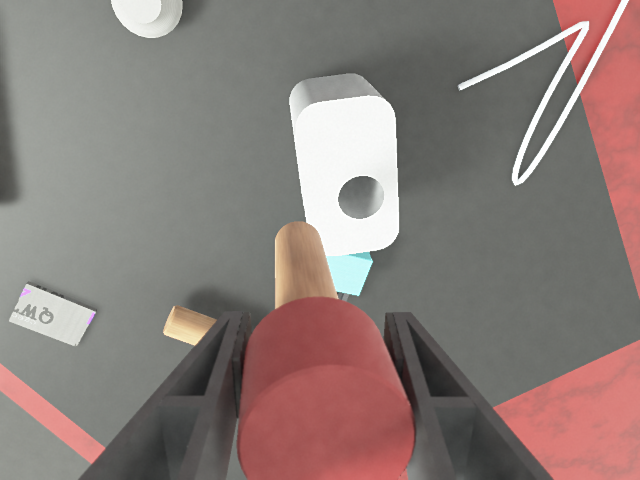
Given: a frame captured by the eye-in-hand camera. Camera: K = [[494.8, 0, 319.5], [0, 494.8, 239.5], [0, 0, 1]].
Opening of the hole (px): (361, 197)
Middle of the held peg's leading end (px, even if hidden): (298, 242)
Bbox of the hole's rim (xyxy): [338, 175, 384, 218]
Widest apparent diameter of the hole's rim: 47 px
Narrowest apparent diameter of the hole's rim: 42 px
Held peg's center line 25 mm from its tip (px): (302, 273)
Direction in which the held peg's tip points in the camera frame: [-0.09, -0.32, 0.94]
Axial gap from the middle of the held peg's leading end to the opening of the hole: 25 mm
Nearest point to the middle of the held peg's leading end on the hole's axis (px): (375, 229)
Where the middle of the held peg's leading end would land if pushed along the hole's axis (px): (293, 209)

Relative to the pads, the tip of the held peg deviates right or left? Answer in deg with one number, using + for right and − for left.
-5

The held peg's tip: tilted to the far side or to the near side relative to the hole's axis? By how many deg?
Far side, 9°

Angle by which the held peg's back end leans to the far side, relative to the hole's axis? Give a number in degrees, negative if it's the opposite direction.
-9
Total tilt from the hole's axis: 9°
